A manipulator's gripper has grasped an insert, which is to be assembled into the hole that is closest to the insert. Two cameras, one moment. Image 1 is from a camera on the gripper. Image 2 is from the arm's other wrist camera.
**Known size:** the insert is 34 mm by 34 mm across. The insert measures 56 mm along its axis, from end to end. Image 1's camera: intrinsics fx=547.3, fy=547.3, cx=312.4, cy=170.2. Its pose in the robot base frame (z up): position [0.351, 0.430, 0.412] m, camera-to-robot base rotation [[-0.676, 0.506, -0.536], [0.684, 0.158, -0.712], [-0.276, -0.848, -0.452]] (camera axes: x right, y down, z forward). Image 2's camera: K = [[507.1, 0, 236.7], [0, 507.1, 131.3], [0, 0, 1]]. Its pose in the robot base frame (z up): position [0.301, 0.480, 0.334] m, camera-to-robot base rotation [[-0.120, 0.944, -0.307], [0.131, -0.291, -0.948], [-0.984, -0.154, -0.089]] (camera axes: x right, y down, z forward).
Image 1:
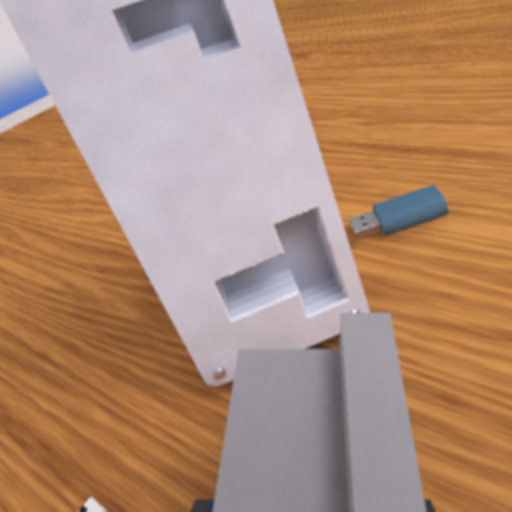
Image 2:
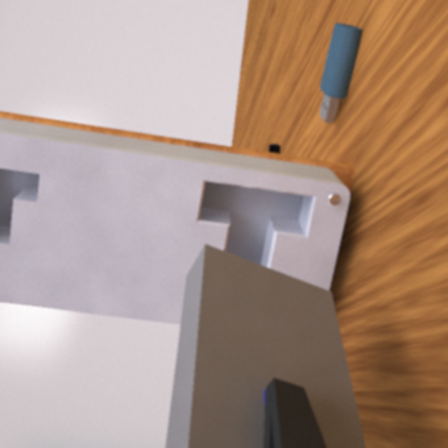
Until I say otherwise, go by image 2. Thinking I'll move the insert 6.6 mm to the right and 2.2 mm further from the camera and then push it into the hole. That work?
No. Swing the insert's back end 5° to the right and 15° nearer to the camera, pivoting on its tip. Roll it 16° anticlockwise, as seen from its back end. Then make that move, and guide it straight in.
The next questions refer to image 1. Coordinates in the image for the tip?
(312,368)
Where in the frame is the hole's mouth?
(278,278)
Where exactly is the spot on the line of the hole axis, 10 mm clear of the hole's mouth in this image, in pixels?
(286,297)
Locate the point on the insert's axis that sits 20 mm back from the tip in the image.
(312,446)
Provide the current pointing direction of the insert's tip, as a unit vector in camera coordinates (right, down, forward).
[0.00, -0.46, 0.89]
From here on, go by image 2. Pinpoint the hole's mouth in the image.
(250,240)
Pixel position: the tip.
(238,314)
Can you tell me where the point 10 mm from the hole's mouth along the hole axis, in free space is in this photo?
(253,253)
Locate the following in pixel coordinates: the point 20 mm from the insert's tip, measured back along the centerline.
(238,386)
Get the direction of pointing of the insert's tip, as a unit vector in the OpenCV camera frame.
[0.00, -0.46, 0.89]
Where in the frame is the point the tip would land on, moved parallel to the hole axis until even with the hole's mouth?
(230,237)
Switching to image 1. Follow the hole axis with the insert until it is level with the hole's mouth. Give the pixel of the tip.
(272,261)
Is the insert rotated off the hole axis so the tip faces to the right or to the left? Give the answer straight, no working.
right
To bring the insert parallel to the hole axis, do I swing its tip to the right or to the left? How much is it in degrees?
16° left
